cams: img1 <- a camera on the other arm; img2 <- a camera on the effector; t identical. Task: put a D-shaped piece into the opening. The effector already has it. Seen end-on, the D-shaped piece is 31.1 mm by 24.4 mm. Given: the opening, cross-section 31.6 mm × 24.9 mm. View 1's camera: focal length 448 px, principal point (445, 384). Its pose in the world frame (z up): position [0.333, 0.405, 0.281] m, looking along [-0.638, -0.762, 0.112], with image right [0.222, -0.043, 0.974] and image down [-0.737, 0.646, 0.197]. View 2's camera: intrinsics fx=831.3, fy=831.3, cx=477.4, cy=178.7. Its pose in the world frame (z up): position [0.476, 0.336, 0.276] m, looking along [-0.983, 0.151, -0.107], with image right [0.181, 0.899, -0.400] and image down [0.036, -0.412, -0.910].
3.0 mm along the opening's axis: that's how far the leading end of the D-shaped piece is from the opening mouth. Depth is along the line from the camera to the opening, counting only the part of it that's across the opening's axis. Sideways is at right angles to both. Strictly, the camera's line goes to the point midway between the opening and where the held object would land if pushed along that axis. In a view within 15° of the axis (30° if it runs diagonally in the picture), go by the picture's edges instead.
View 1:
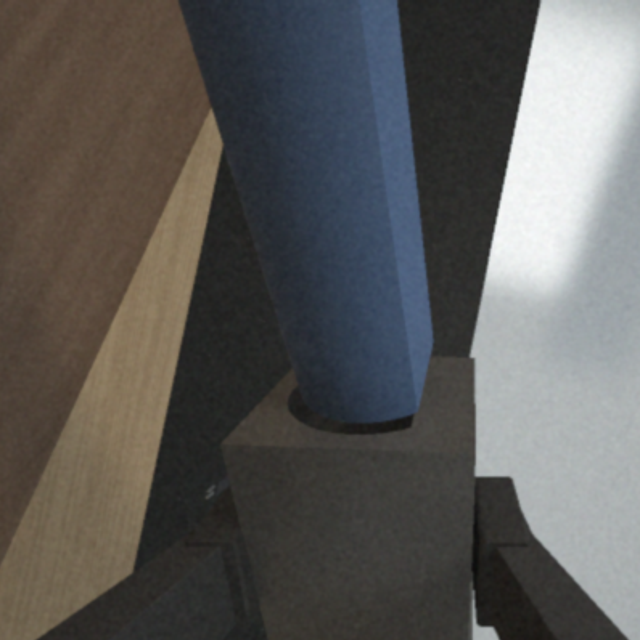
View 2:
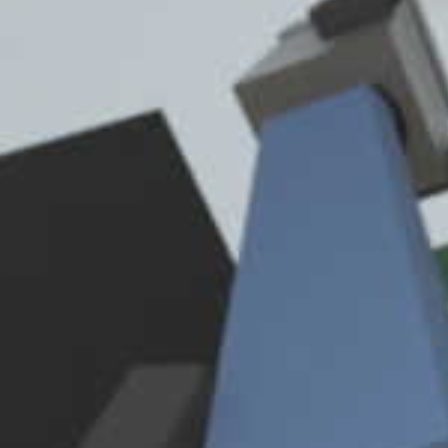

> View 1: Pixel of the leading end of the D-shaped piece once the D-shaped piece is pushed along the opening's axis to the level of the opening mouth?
(382, 387)

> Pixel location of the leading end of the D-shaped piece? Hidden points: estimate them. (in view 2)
(328, 136)

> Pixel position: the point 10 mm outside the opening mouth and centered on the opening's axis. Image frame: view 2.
(336, 147)

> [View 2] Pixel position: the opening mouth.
(342, 135)

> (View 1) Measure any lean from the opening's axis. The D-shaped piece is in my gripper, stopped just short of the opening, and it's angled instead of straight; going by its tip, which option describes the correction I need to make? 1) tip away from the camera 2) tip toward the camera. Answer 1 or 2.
2

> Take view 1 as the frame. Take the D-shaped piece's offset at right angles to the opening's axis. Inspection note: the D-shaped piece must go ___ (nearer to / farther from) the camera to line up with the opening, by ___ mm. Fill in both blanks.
Nearer to, 2.0 mm

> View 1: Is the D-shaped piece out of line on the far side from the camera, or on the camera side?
On the far side from the camera, 2.0 mm.

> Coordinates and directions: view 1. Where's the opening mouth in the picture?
(372, 392)

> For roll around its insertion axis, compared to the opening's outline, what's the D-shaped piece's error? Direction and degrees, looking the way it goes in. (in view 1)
Clockwise 2°

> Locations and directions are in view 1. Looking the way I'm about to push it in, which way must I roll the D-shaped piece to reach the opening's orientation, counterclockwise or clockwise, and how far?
Counterclockwise, 2°.

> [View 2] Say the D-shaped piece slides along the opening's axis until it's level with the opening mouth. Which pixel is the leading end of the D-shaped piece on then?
(330, 132)

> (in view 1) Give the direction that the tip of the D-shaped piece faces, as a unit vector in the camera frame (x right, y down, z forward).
[0.08, 0.83, 0.55]

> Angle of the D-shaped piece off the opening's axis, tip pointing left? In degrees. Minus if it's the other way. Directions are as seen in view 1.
-6

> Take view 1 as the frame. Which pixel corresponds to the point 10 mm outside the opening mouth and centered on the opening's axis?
(369, 343)

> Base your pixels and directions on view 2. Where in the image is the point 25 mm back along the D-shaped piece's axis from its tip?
(331, 174)

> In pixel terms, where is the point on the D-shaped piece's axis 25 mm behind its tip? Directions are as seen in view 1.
(357, 245)

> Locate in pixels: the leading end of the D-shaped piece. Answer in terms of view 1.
(381, 373)

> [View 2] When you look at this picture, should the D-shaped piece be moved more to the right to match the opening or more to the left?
right

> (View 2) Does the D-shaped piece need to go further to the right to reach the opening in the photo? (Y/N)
Y
